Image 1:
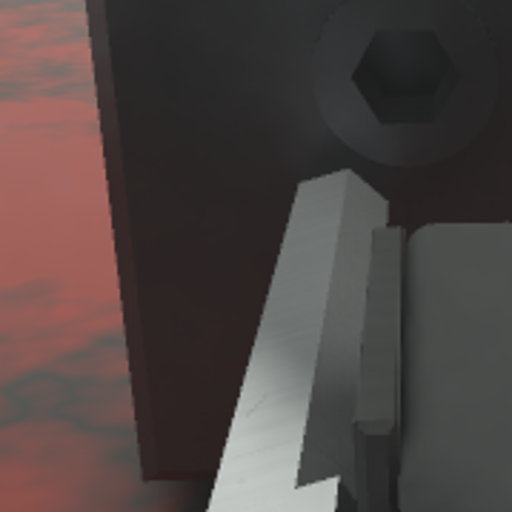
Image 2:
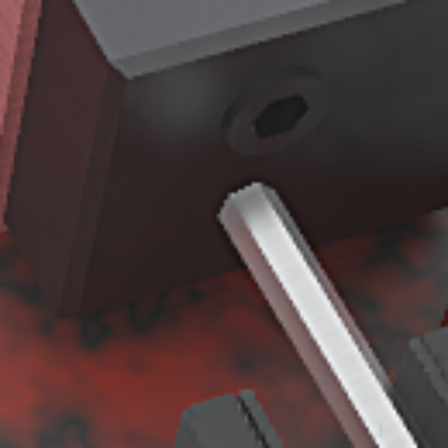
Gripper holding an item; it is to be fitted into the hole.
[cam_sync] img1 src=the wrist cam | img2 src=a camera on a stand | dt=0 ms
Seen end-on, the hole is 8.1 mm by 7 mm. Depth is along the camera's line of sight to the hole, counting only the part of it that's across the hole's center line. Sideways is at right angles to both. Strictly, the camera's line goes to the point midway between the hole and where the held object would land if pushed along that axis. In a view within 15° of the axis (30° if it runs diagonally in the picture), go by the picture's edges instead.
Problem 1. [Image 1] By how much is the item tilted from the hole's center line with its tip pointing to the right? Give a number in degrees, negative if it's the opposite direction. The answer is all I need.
0

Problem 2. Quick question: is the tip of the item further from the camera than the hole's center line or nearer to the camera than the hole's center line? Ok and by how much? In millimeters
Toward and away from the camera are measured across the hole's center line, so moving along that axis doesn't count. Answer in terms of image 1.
further, 10.0 mm

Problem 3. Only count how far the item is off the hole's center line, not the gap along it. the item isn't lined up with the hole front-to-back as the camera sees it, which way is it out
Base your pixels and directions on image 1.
back, away from the camera

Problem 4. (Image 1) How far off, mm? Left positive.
3.7 mm

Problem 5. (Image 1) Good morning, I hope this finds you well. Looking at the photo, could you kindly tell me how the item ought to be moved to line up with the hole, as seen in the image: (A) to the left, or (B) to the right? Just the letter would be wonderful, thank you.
B

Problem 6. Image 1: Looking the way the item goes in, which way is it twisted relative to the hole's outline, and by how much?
Counterclockwise, 16°

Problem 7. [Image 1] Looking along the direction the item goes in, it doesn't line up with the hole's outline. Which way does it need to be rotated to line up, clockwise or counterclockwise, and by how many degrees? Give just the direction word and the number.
clockwise 16
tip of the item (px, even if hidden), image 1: [339, 214]
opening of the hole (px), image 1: [406, 77]
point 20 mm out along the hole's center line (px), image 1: [403, 150]
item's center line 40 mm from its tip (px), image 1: [292, 487]
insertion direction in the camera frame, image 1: [-0.10, -0.37, 0.92]
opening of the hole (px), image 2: [280, 116]
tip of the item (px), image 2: [244, 200]
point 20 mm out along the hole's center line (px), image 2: [357, 241]
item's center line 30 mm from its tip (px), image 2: [358, 391]
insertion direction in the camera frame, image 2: [-0.37, -0.75, 0.55]
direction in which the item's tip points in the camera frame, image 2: [-0.37, -0.75, 0.55]
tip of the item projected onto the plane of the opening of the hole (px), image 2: [229, 175]
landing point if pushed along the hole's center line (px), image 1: [342, 198]

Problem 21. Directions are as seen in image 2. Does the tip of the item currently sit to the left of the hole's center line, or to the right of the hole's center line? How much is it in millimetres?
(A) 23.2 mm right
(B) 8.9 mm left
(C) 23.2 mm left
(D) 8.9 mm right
B
